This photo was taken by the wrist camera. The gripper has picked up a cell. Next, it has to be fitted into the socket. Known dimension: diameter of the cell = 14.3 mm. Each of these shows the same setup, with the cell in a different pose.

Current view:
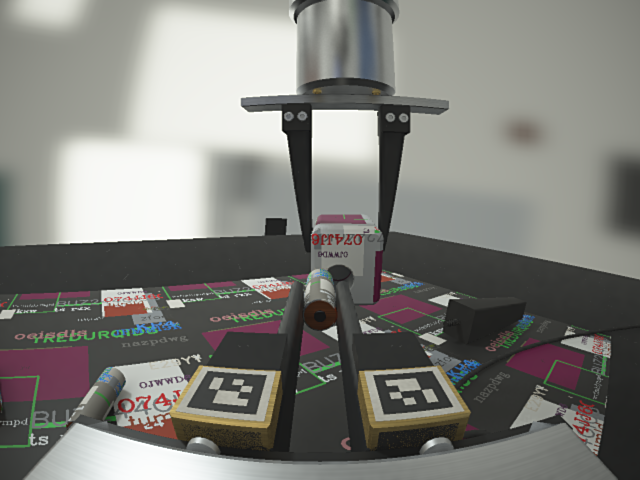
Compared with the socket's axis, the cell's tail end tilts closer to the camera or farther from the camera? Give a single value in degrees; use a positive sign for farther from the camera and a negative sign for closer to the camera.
-4
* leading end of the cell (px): [320, 281]
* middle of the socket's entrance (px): [338, 279]
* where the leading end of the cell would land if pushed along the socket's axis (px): [320, 280]
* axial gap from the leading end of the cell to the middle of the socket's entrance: 0.7 mm

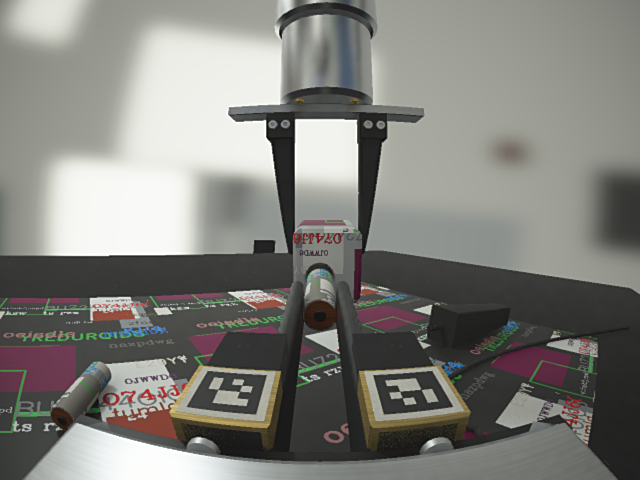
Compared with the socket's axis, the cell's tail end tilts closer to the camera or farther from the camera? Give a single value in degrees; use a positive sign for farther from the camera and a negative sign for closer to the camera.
0
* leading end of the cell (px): [320, 281]
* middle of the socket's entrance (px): [320, 277]
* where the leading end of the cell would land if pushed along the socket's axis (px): [320, 277]
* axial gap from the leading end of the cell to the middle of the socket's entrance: 6.8 mm

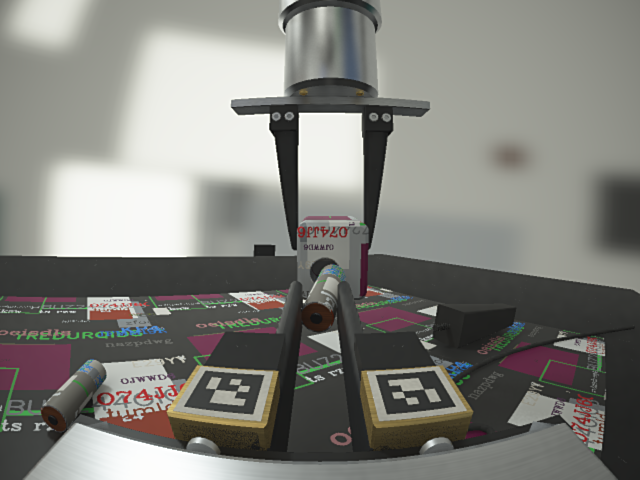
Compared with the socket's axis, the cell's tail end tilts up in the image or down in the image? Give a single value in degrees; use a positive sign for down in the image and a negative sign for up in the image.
5
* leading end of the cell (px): [332, 276]
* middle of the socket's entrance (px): [325, 273]
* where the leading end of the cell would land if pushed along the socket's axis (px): [332, 276]
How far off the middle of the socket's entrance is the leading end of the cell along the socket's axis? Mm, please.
Hard to tell when looking along the axis: about 0 to 13 mm. A look from the side would settle it.

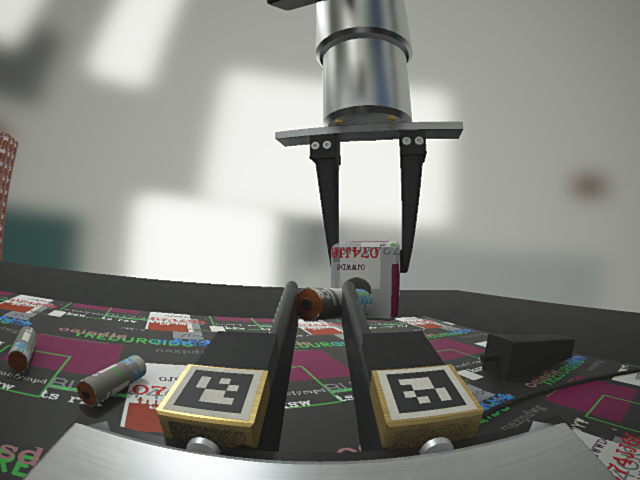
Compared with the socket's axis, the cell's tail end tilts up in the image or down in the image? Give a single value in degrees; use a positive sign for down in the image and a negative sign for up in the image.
-10
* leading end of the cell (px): [360, 302]
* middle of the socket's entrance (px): [356, 292]
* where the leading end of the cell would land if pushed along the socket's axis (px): [362, 299]
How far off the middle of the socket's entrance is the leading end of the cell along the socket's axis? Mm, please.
Hard to tell when looking along the axis: about 1 to 21 mm. A look from the side would settle it.

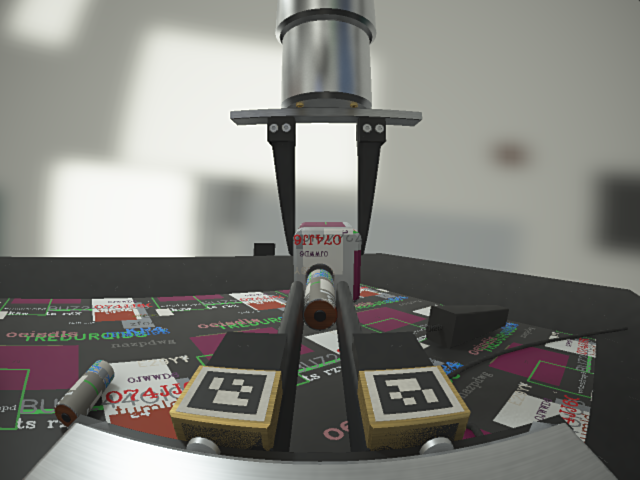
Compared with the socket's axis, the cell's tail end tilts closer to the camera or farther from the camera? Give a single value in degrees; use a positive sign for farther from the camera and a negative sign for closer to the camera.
0
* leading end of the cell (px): [320, 281]
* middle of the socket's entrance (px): [320, 278]
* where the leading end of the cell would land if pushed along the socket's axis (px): [320, 276]
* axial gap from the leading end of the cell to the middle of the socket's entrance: 10.3 mm

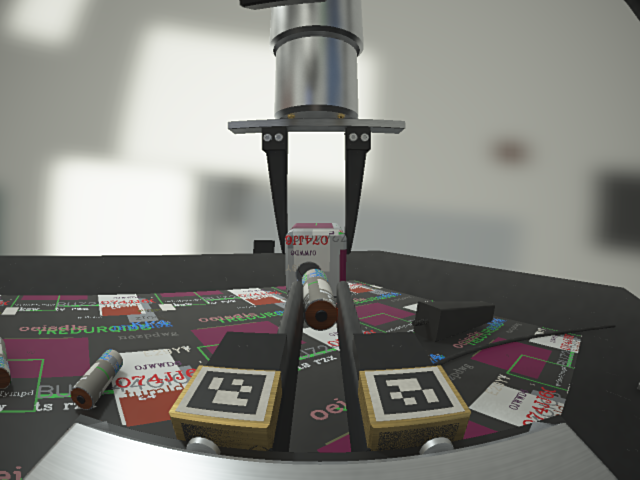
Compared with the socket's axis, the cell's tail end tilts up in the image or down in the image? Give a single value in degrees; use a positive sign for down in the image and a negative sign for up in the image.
0
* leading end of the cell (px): [314, 281]
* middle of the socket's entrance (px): [309, 274]
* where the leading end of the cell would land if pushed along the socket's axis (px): [315, 268]
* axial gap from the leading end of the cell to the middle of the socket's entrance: 29.7 mm

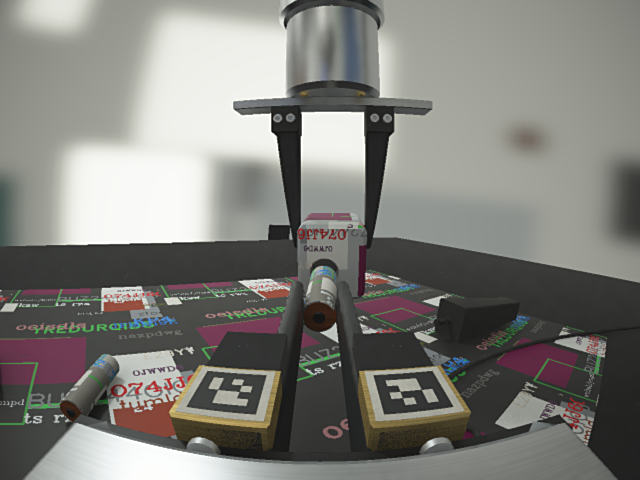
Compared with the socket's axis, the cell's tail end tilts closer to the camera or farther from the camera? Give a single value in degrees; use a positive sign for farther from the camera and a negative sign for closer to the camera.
0
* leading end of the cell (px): [323, 278]
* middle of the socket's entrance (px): [324, 273]
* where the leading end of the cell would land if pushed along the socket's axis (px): [324, 273]
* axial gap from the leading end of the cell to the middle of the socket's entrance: 7.8 mm

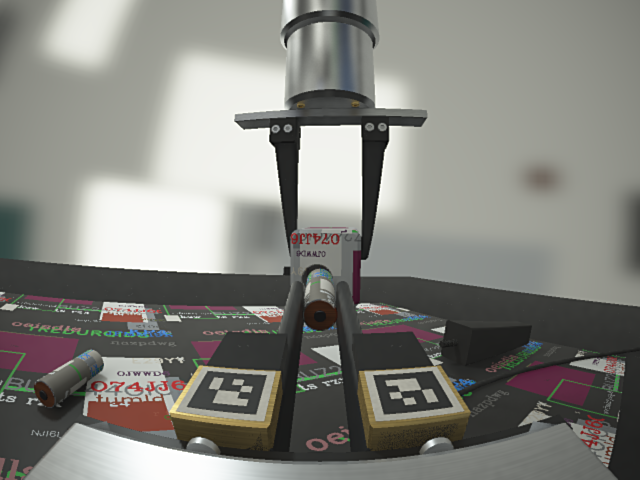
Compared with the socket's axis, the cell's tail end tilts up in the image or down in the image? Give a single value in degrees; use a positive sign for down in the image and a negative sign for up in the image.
5
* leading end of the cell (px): [319, 281]
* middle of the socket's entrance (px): [317, 279]
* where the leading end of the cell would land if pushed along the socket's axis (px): [320, 280]
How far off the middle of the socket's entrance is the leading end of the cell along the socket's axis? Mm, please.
Hard to tell when looking along the axis: about 0 to 13 mm. A look from the side would settle it.
